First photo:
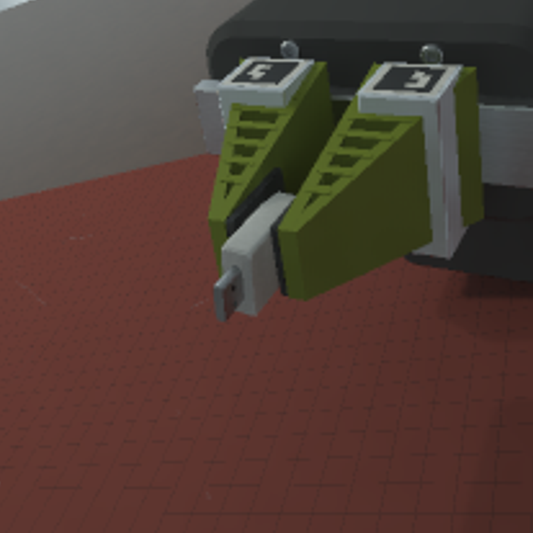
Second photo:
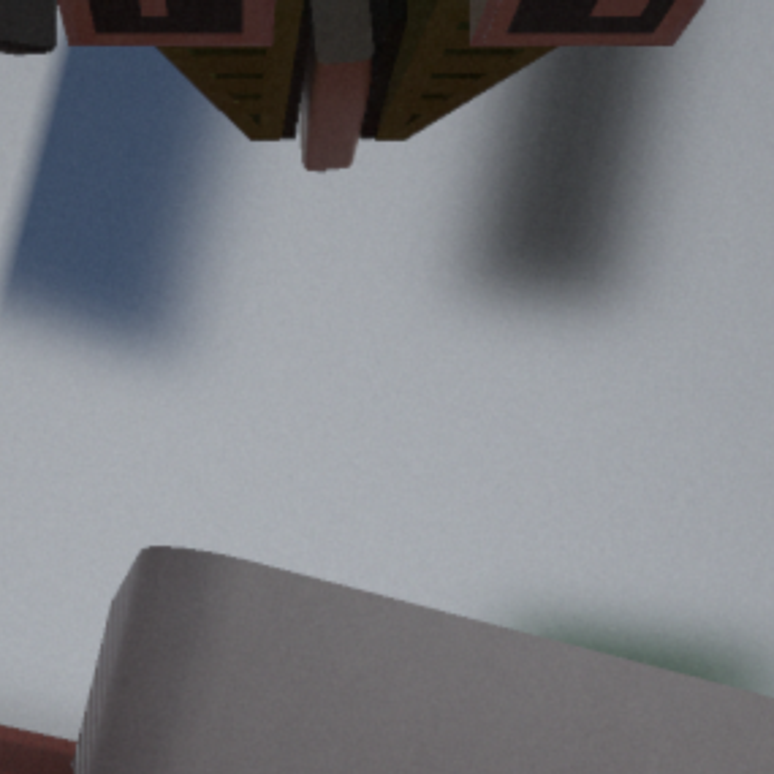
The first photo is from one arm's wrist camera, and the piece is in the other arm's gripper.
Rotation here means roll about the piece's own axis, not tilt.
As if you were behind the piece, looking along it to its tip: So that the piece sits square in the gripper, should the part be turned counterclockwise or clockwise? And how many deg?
5 degrees clockwise
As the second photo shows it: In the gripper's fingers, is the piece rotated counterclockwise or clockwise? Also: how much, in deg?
5 degrees counterclockwise
